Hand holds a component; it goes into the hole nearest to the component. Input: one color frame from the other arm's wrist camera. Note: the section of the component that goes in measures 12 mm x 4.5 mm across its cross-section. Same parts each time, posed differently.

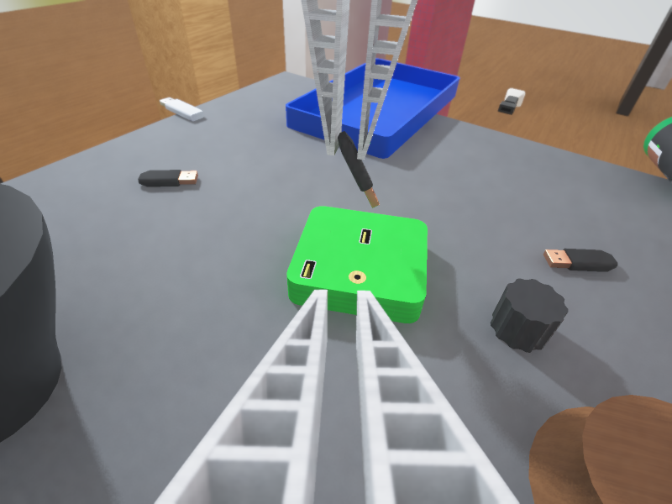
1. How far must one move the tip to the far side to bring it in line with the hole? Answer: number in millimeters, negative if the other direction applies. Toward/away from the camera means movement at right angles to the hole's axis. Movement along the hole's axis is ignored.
1.2
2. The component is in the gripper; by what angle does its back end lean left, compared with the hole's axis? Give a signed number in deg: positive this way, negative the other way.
29
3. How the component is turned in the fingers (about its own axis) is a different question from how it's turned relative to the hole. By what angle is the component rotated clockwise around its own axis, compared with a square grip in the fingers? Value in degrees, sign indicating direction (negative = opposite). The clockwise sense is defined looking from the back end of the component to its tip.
-19
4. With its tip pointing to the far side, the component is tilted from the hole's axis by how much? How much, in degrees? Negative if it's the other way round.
-1
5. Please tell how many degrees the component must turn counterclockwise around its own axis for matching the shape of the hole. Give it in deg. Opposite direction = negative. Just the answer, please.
-18
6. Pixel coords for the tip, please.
(374, 201)

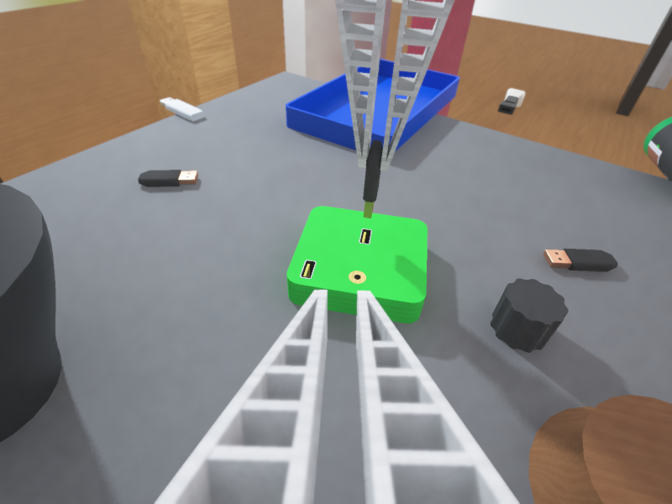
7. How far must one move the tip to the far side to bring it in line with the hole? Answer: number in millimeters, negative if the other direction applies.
0.0
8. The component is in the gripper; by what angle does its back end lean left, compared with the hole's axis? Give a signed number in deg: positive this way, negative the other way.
0
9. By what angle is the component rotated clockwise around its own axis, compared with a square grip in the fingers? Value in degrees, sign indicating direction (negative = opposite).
0
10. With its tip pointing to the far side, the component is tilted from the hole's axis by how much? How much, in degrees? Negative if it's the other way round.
0
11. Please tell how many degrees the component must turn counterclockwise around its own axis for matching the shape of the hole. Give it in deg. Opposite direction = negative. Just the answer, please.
0
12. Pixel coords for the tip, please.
(368, 212)

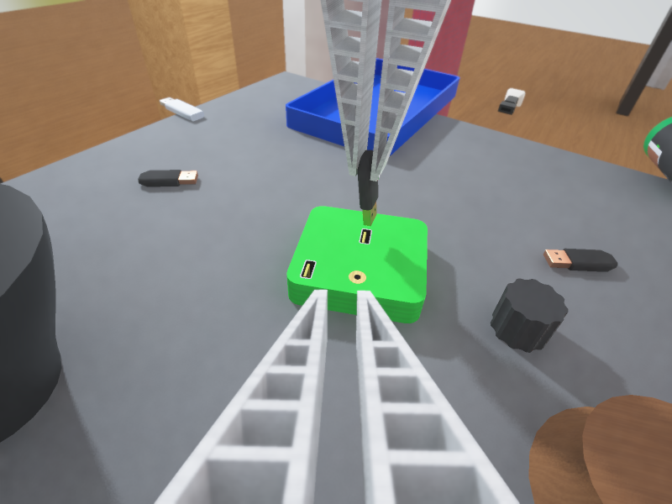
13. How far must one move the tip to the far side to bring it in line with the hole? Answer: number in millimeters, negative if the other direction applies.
0.1
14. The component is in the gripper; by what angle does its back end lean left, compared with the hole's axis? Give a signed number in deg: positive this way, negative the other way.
8
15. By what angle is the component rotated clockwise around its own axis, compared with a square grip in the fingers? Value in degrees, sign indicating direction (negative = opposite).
0
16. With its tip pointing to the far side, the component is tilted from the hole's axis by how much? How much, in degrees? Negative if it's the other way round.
0
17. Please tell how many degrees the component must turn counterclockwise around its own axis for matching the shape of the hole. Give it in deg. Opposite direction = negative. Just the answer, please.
11
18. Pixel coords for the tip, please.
(370, 219)

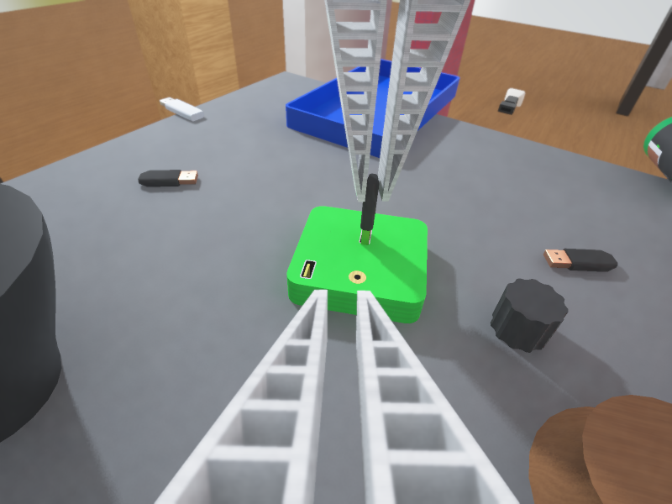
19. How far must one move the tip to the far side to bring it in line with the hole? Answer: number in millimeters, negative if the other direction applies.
2.2
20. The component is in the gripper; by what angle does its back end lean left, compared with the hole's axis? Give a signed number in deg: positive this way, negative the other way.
0
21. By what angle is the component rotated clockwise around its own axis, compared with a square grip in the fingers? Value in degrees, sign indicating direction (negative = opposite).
15
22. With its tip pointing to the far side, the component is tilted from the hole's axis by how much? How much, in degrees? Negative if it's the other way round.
0
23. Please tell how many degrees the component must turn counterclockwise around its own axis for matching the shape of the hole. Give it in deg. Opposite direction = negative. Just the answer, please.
-1
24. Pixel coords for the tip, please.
(365, 238)
